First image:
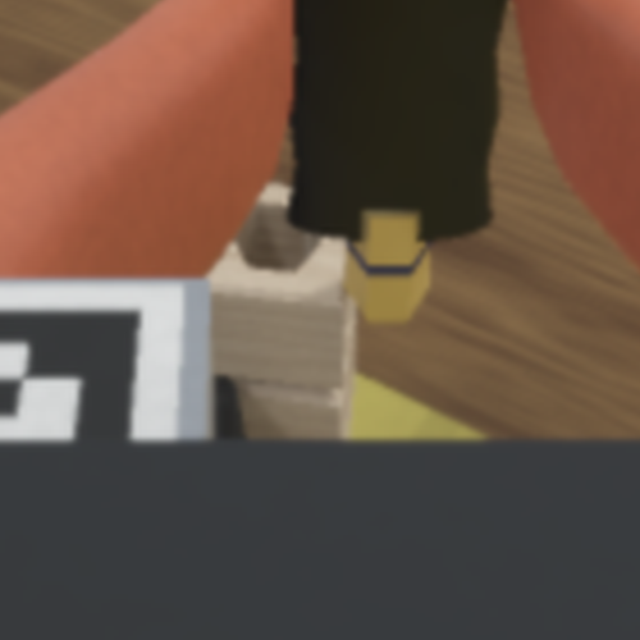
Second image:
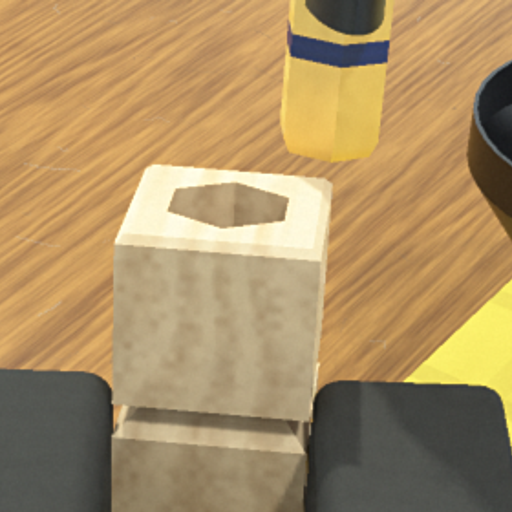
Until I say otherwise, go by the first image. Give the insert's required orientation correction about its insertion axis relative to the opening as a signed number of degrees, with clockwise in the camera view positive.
8°
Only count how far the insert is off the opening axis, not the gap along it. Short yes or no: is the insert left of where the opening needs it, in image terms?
No
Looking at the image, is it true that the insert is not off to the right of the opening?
No
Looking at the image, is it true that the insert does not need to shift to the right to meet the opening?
Yes
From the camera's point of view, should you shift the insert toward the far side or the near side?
The far side
